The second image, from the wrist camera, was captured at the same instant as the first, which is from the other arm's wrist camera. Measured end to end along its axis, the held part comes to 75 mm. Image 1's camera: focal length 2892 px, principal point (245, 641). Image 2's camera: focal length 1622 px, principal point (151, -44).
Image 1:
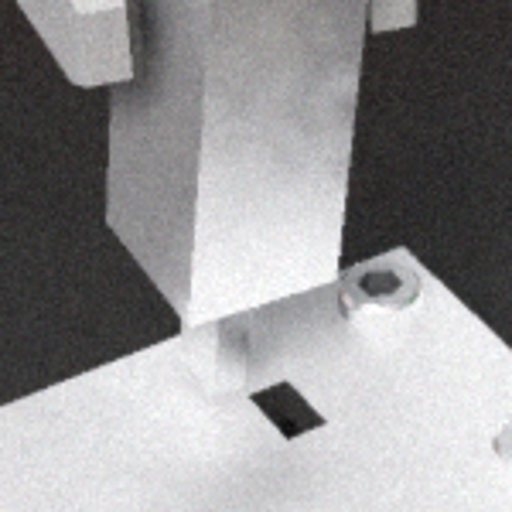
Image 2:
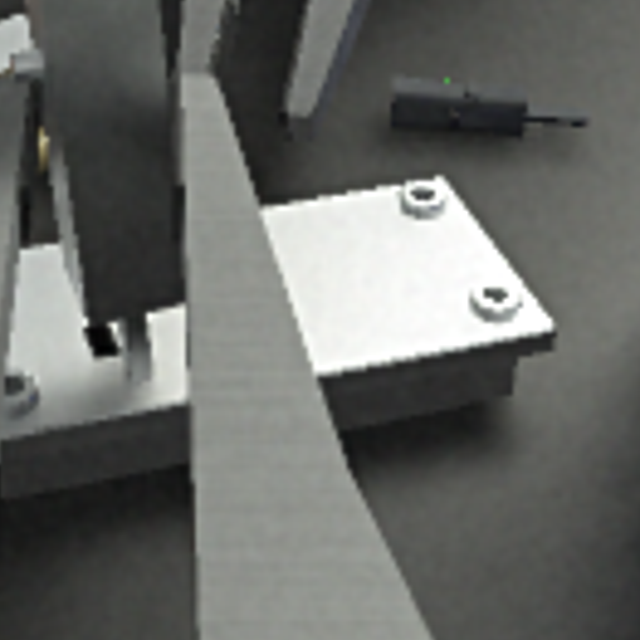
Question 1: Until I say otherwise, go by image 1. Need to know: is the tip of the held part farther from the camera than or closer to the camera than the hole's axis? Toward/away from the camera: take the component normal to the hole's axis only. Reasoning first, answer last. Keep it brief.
Image 1: tip at (211, 371), hole at (287, 409)
Image 2: tip at (138, 369), hole at (101, 340)
Let g be the gap along the axis, d the offset away from image 1's camera, and s the offset to the right in image 1
s ≈ -5.3 mm
In image 1 it looks 3.2 mm out along the axis: 0.76 g + 0.65 d + 0.01 s = 3.2
In image 2 it looks -3.2 mm out along the axis: 0.76 g - 0.63 d + 0.16 s = -3.2
Solving: g = 0.5 mm, d = 4.4 mm
Answer: Farther
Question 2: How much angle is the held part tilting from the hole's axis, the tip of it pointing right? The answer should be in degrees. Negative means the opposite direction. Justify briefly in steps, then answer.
Tip at (211, 371)
30 mm back along its center line: (236, 34)
If it were straight, that would be at (182, 21)
The difference has a component of 53.4 px right
At about 15.1 px/mm, that's 53.4 / 15.1 = 3.5 mm
Its top leans asin(3.5 / 30) = 7° that way, so its tip points left
Answer: -7
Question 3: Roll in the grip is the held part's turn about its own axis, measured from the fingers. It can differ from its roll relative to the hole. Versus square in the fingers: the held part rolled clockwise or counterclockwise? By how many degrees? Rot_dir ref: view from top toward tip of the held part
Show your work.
Across its tip, its midline runs from (195, 376) to (227, 365)
Square in the fingers, that would run from (193, 373) to (228, 368)
So it's rolled about 15° counterclockwise
Answer: Counterclockwise, 15°
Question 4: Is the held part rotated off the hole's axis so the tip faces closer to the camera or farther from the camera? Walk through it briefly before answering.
If it were straight, the held part would be seen about 51° from end-on
It's seen about 48° from end-on
Its top leans 51 - 48 = 3° closer to the camera, so its tip points farther from the camera
Answer: Farther
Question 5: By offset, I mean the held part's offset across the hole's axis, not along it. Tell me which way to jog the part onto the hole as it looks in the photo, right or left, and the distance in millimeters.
Right, 5.3 millimeters
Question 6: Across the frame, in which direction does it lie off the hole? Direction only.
left
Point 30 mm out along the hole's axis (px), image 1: (266, 58)
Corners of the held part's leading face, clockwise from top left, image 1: (178, 354), (210, 344), (244, 387), (212, 398)
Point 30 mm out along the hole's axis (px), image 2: (97, 127)
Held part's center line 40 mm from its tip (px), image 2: (97, 58)
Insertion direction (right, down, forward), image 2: [0.00, 0.89, 0.46]
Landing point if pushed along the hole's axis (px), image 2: (138, 372)
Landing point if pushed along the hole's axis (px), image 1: (211, 376)
